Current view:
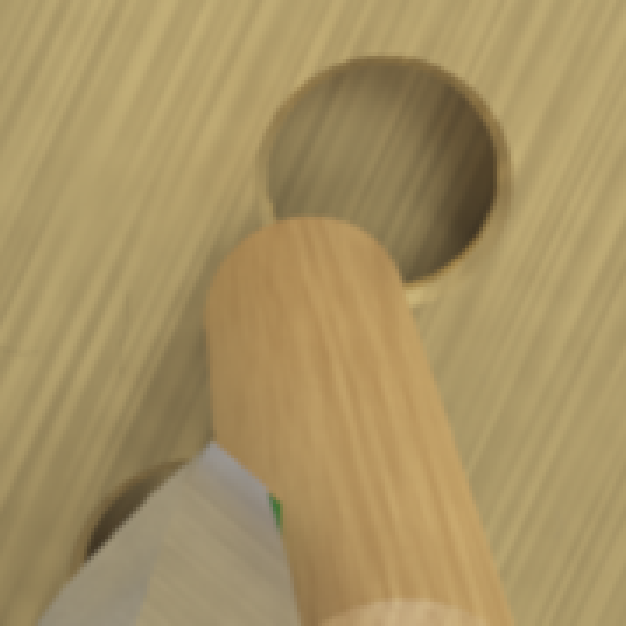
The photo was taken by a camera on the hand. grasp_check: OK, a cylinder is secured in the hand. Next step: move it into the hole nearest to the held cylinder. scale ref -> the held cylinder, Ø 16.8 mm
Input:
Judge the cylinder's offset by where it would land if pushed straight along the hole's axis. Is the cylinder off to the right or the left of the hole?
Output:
It's off to the left.
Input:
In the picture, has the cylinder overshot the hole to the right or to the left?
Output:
It has overshot to the left.
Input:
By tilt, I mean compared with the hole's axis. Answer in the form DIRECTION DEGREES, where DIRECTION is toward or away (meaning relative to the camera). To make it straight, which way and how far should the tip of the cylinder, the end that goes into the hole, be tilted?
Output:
away 5.1
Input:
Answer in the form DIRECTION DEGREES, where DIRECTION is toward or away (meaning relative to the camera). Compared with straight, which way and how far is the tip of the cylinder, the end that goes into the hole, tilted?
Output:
toward 5.1
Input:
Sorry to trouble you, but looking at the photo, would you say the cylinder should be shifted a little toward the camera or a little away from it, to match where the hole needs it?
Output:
toward
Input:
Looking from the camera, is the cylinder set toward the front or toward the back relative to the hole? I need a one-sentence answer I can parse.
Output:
It is set toward the back.
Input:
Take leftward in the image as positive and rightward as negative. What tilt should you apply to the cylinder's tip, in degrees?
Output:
-4.6°
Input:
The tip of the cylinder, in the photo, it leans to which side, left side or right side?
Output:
left
